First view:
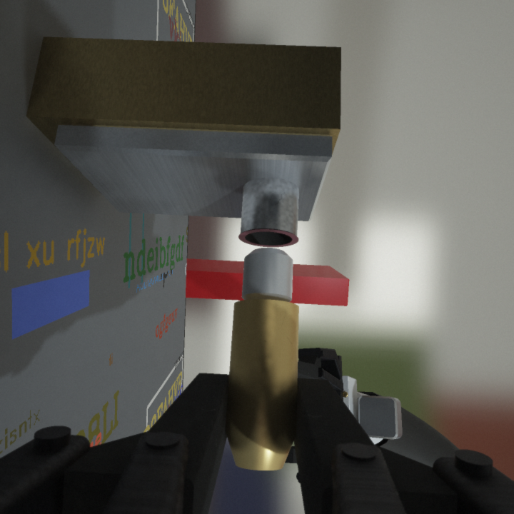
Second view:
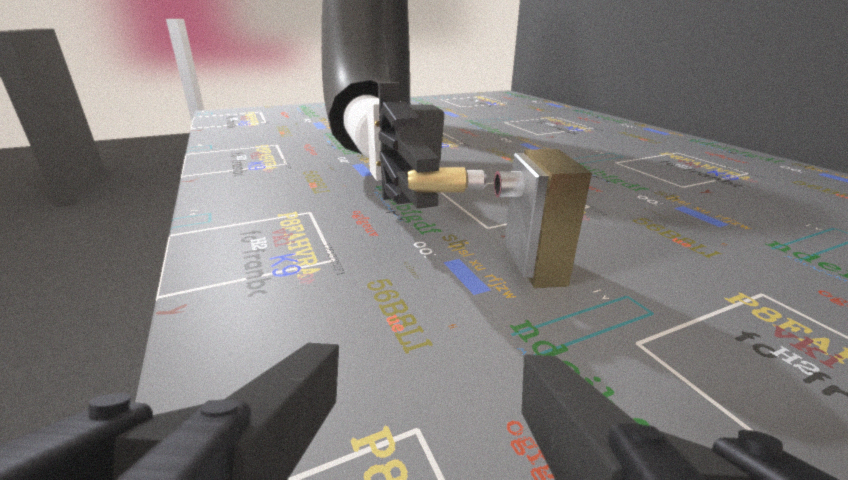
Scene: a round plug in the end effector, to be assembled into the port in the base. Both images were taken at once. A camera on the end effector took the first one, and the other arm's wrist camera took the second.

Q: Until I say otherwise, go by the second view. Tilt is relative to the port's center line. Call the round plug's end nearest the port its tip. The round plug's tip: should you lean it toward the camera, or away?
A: away
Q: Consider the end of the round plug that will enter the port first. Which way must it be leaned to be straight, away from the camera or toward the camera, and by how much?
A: Away from the camera, 3°
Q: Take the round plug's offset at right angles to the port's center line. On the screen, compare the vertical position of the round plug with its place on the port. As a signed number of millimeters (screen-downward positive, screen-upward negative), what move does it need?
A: +3.1 mm
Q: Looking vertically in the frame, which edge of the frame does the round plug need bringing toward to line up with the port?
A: The bottom edge
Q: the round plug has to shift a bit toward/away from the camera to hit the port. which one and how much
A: toward, 7.2 mm
